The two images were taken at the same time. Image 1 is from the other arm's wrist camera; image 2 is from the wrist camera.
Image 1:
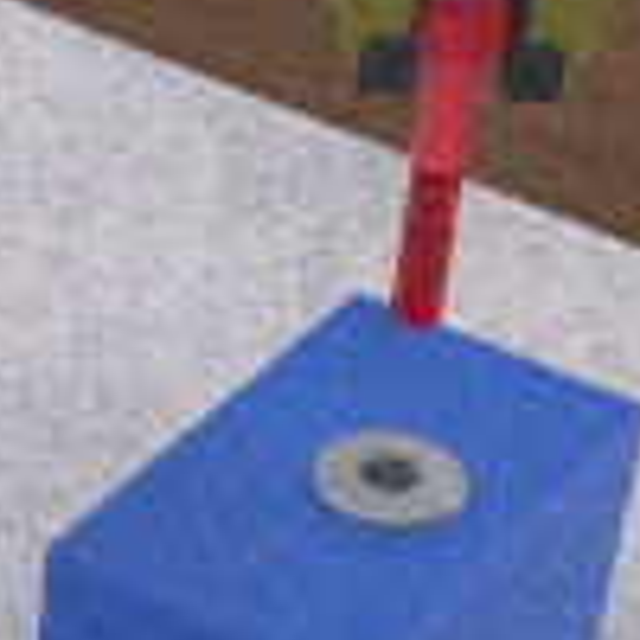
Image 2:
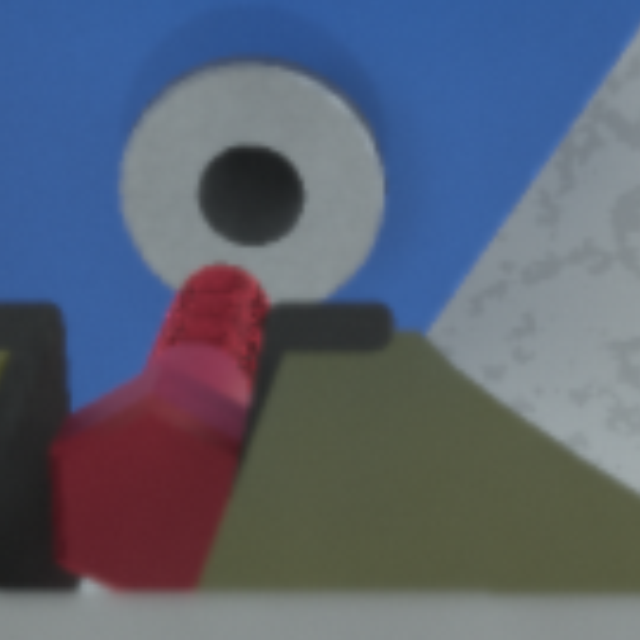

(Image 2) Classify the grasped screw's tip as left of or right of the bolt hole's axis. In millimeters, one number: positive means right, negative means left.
-0.1
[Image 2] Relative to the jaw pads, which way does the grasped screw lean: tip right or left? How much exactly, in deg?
left, 0.4°
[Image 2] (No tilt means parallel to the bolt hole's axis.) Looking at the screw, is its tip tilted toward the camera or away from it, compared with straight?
away
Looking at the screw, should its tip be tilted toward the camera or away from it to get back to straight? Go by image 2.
toward
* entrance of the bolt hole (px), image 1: (390, 473)
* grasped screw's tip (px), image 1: (414, 320)
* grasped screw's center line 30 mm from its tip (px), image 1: (454, 53)
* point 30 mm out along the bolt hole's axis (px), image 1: (427, 244)
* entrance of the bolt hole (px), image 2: (251, 195)
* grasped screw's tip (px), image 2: (222, 310)
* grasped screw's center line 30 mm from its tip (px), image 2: (169, 466)
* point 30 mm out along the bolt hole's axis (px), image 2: (210, 365)
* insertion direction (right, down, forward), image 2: [0.02, -0.43, 0.90]
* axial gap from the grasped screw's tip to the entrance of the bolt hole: 20.7 mm
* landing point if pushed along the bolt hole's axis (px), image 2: (249, 200)
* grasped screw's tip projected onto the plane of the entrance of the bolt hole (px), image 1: (389, 475)
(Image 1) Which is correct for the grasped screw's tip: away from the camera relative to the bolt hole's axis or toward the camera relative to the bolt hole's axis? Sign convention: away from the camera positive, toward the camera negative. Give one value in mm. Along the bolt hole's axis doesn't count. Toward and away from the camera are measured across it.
-0.3
